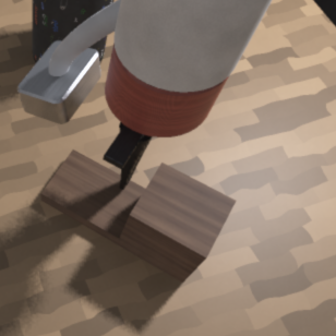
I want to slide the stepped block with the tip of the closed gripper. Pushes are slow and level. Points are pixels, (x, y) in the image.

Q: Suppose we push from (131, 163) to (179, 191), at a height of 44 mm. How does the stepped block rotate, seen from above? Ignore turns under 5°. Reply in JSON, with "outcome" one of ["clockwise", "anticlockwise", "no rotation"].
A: {"outcome": "clockwise"}

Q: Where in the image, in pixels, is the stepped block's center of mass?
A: (154, 217)

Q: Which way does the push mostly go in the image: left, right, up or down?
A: right
